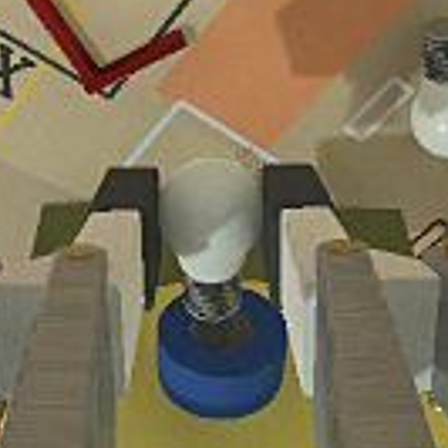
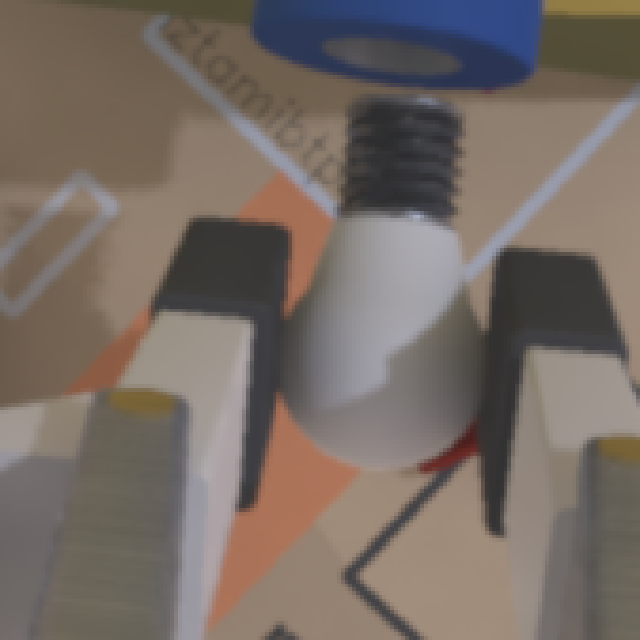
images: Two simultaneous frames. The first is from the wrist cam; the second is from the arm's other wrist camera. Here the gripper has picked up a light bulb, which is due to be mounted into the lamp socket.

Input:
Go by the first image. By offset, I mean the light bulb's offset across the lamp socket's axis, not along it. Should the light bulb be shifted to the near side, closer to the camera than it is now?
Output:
Yes

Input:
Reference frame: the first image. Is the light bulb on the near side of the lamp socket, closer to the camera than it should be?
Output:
No

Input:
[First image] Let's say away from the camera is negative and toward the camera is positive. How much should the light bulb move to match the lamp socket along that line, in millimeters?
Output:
+3.8 mm

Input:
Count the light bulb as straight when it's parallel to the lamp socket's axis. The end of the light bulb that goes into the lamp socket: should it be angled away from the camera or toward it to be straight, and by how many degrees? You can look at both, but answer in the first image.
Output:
Toward the camera, 4°

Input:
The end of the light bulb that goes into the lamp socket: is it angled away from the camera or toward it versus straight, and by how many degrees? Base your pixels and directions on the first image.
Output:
Away from the camera, 4°

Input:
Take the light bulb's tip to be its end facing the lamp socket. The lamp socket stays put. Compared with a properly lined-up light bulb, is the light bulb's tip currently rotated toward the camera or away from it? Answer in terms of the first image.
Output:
The tip is rotated 4° away from the camera.

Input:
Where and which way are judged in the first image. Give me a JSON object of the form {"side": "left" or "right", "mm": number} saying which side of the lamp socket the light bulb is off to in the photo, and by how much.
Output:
{"side": "left", "mm": 2.3}

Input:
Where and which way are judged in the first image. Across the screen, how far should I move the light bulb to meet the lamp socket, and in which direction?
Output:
2.3 mm to the right

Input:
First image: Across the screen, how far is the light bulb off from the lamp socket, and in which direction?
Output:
2.3 mm to the left

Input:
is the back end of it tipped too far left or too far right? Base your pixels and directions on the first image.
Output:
left
